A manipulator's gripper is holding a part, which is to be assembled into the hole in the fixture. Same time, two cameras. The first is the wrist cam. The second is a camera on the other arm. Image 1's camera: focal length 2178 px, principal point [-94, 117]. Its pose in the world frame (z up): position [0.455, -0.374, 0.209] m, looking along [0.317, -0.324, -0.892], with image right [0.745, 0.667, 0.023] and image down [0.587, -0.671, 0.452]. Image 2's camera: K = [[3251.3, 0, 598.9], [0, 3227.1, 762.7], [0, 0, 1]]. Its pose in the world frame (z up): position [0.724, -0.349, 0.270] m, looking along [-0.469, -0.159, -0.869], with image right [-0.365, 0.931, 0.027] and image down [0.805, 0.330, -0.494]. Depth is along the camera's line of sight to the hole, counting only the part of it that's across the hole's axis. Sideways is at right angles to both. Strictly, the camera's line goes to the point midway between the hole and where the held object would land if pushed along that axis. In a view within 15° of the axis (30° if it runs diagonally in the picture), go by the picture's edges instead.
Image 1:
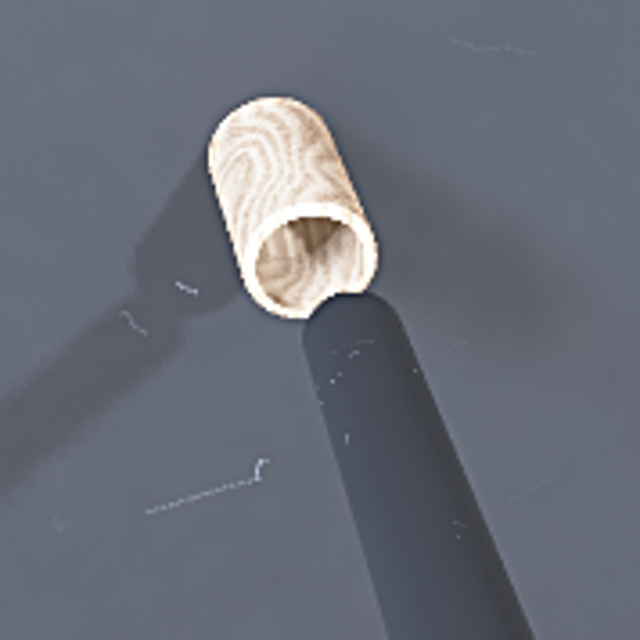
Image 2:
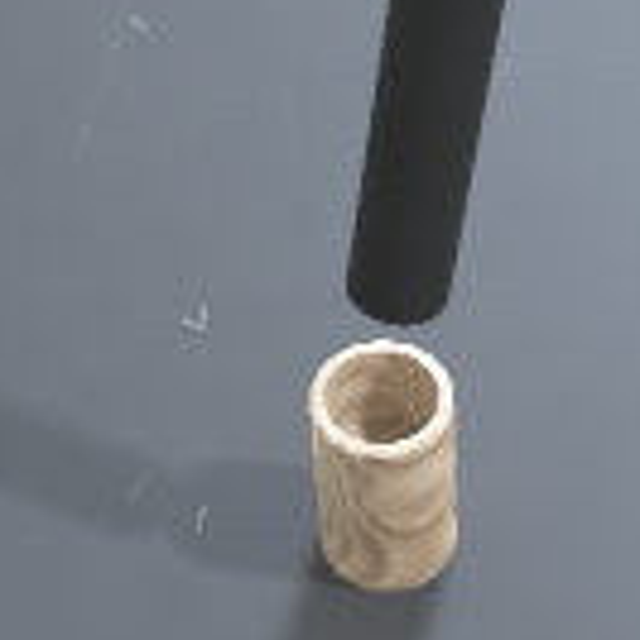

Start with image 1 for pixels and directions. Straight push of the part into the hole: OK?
No. Tilt the part's tail end 12 deg farther from the camera, pivoting on its tip. Move the part 1.3 mm left and 1.4 mm farther from the camera. Then push it straight in.

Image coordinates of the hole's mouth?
[310, 263]

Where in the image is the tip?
[353, 337]

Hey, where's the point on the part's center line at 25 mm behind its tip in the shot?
[394, 453]

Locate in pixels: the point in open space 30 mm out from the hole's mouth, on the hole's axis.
[374, 440]

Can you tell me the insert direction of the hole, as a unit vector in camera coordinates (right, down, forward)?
[-0.02, -0.45, 0.89]

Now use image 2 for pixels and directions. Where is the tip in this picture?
[397, 289]

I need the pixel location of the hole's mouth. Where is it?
[381, 396]

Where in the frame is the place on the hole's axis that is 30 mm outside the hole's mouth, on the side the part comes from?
[370, 189]

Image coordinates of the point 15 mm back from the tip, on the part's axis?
[419, 163]

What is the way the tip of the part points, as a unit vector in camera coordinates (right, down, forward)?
[-0.17, 0.61, 0.78]

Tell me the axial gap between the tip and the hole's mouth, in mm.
16.4

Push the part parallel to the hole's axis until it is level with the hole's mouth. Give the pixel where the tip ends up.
[402, 397]

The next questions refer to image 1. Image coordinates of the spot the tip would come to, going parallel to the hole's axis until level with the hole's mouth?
[318, 247]

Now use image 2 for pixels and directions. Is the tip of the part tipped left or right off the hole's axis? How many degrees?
9 deg left
